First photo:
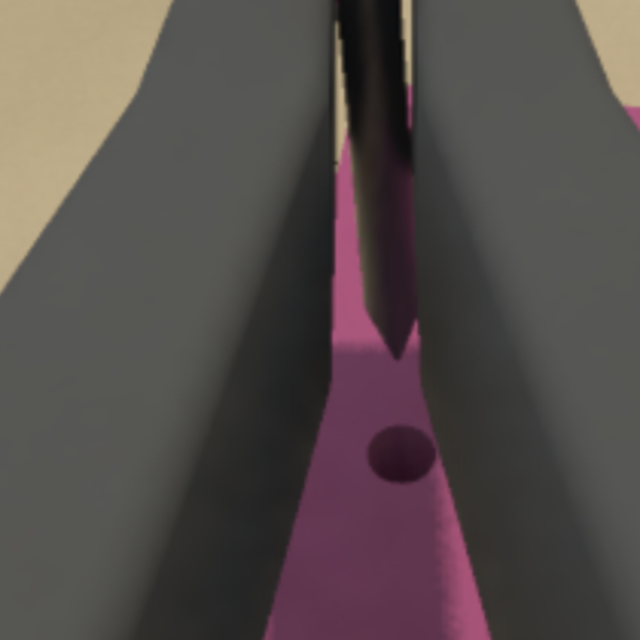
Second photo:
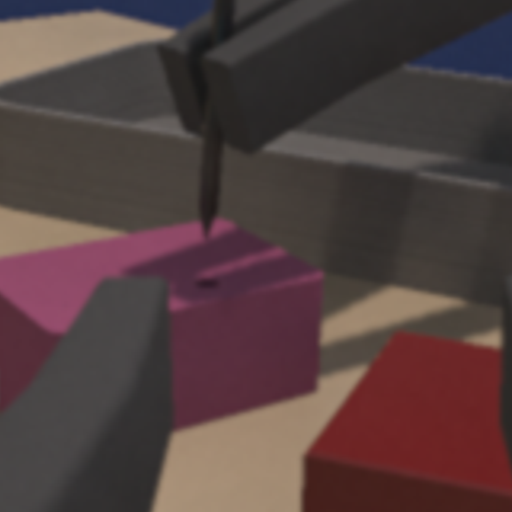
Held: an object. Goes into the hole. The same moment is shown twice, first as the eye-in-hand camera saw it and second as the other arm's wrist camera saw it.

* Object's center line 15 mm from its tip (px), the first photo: (384, 199)
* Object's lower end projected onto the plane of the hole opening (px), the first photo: (397, 444)
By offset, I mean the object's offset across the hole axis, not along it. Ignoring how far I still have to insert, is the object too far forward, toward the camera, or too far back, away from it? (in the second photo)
It's too far forward.
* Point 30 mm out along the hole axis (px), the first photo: (402, 129)
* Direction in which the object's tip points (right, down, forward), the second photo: [-0.10, 0.96, 0.27]
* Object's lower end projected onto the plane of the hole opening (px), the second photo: (204, 284)
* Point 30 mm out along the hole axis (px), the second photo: (211, 118)
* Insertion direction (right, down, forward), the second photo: [-0.05, 0.97, 0.25]
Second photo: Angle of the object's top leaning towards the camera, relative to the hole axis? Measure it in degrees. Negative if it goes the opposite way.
+1
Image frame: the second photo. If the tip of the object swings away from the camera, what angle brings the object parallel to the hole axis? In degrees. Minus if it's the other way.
-1
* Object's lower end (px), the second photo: (205, 237)
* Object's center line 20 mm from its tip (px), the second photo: (214, 128)
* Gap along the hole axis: 9 mm
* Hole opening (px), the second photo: (207, 283)
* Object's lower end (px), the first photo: (397, 357)
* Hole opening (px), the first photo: (401, 454)
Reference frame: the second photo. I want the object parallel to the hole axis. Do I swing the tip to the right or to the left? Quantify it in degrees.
3 deg right
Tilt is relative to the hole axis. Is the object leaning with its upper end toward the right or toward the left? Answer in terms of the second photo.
Its upper end is leaning toward the right.
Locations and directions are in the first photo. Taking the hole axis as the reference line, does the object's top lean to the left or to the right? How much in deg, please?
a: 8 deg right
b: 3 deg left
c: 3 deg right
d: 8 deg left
b
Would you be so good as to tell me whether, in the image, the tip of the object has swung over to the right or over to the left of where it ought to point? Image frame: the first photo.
It has swung 3° over to the right.
